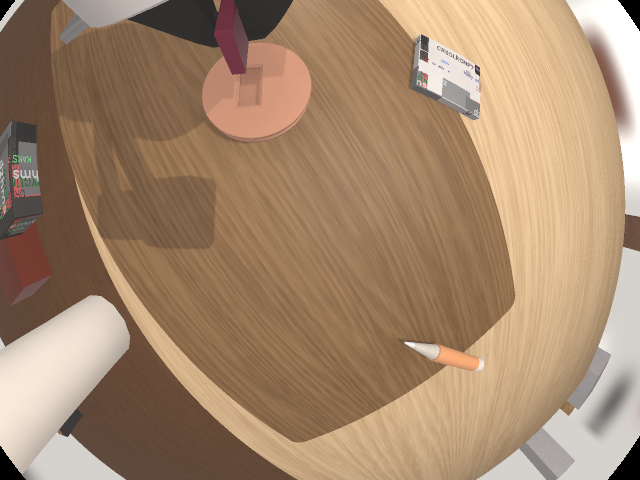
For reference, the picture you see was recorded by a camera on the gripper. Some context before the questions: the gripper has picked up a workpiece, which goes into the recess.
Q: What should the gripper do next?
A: Shift the workpiece 2.0 mm closer to the camera. Then slide it straight in.
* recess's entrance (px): (249, 85)
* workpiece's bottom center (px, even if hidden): (240, 57)
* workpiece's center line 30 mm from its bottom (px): (229, 21)
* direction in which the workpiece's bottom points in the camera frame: [-0.12, -0.17, 0.98]
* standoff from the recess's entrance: 30.3 mm
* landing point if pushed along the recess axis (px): (249, 82)
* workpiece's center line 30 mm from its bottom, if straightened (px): (229, 21)
